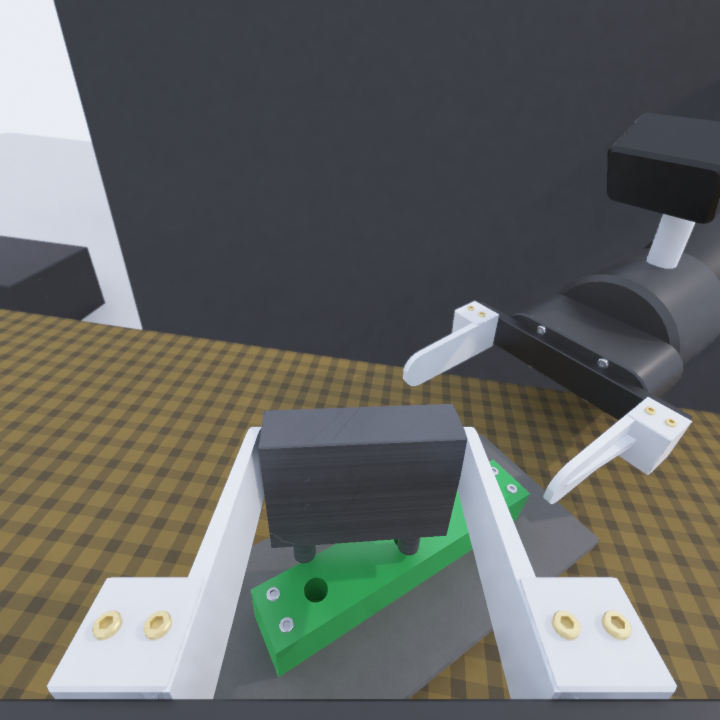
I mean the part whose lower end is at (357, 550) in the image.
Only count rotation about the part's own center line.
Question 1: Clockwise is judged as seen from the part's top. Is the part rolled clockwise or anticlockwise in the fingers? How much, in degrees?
5.8° anticlockwise
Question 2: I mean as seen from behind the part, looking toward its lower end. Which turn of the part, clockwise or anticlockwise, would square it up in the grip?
Clockwise
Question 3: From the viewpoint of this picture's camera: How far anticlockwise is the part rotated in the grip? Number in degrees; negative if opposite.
5.8
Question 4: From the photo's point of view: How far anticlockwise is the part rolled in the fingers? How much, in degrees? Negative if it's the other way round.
5.8
